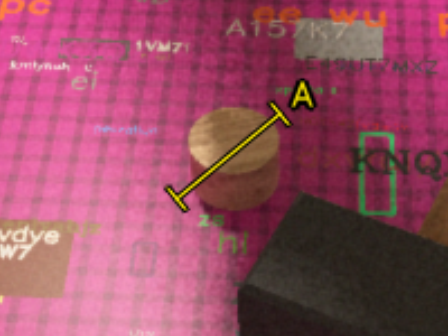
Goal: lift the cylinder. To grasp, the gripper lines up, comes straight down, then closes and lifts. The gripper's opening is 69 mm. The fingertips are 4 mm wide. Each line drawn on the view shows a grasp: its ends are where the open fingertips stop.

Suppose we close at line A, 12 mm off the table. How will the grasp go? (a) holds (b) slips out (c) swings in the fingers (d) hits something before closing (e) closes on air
a
